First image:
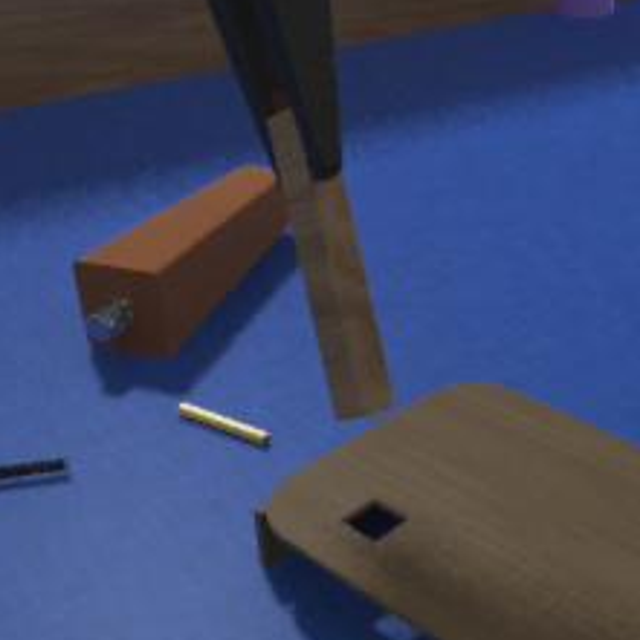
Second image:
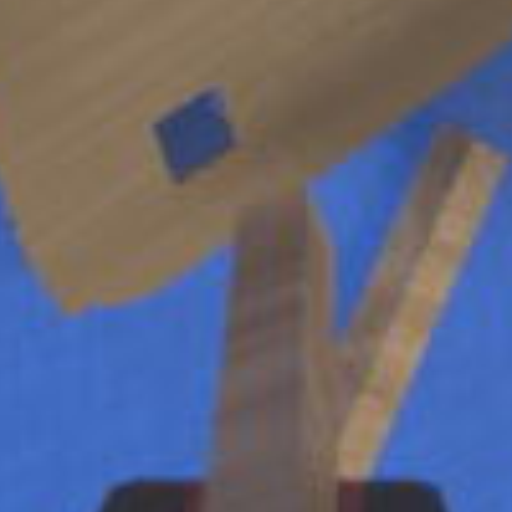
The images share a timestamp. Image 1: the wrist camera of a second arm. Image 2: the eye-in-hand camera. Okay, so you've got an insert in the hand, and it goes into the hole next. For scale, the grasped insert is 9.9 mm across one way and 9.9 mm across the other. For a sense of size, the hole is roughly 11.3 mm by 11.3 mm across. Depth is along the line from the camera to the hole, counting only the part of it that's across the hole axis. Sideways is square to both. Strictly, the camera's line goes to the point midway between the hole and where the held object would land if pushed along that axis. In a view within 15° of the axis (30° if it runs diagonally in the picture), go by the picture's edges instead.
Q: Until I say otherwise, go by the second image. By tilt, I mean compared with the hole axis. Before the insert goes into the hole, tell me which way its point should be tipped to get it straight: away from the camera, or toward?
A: Toward
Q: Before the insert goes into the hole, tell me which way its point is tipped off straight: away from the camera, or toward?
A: Away
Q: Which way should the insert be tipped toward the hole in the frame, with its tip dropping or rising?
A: dropping
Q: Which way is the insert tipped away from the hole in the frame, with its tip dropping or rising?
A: rising
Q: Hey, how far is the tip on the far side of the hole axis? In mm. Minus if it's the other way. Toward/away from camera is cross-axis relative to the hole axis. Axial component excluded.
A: -0.8
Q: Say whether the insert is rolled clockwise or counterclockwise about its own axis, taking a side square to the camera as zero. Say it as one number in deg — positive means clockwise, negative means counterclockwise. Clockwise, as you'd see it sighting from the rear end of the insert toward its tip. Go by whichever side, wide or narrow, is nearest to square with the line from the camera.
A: -24
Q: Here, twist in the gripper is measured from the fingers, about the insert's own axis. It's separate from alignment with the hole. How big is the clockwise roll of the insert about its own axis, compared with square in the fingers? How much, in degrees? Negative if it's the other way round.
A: -22
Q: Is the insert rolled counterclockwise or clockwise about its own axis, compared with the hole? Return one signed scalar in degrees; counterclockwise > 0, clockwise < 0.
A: +2
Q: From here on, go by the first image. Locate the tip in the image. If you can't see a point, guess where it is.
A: (365, 415)
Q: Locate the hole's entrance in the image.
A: (375, 519)
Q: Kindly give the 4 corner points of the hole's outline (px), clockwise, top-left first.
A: (341, 520), (375, 498), (408, 517), (374, 540)
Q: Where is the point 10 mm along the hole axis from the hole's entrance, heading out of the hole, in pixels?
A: (373, 485)
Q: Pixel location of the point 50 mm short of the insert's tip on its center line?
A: (316, 200)
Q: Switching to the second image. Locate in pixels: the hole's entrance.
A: (197, 136)
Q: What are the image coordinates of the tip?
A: (286, 227)
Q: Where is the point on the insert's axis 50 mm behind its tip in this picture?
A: (274, 474)
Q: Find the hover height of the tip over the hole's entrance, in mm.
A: 29.4 mm
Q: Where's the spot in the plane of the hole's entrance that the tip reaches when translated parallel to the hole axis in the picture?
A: (189, 139)
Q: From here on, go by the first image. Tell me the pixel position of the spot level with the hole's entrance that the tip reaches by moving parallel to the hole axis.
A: (372, 516)
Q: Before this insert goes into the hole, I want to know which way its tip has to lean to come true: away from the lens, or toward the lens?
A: Away from the lens
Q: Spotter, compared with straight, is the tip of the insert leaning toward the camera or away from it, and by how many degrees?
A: Toward the camera, 31°
